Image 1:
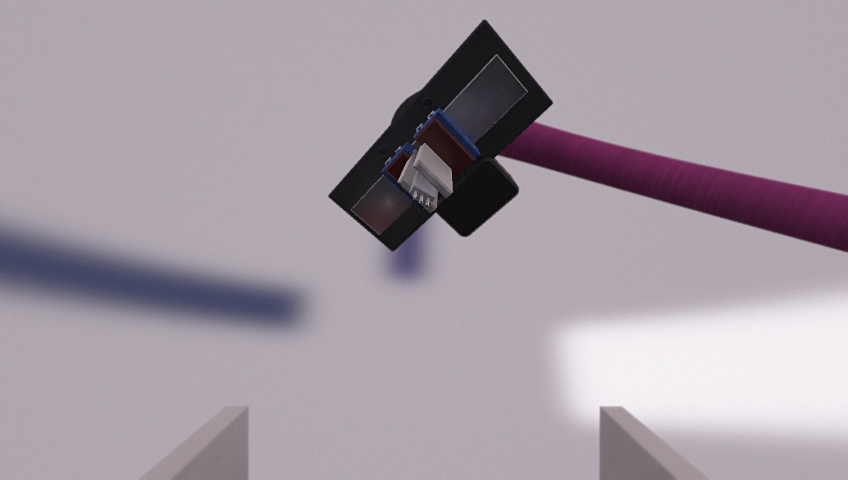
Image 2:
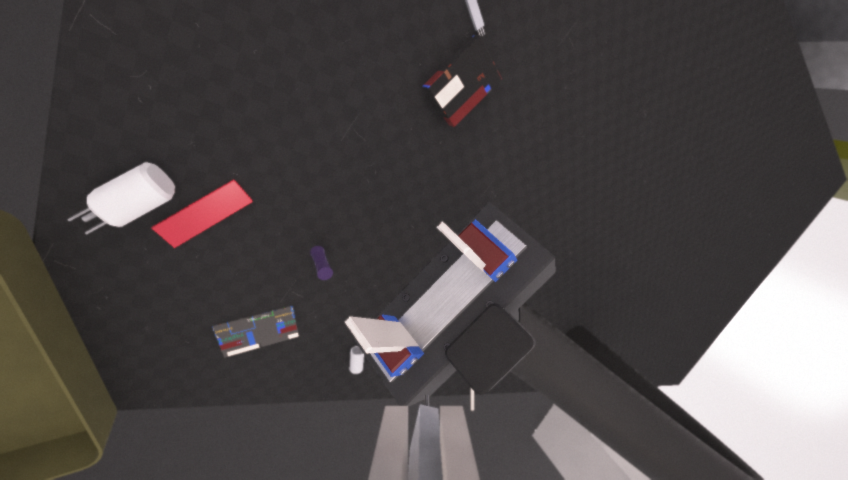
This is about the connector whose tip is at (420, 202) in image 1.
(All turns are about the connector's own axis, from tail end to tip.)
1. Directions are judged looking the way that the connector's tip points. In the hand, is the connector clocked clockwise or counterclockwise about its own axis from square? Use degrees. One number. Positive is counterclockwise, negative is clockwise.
-13
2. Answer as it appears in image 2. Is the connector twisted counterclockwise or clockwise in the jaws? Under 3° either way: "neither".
Clockwise
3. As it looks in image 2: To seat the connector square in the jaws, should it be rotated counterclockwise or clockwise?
Counterclockwise
